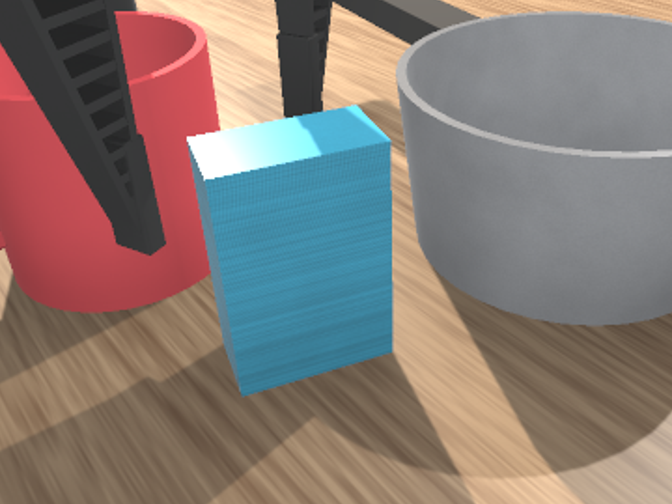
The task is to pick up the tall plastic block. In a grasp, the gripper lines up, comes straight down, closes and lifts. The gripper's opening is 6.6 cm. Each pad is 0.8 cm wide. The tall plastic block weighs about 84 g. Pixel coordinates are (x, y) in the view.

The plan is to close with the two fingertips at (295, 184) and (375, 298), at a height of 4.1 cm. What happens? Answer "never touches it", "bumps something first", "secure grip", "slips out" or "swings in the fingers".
secure grip
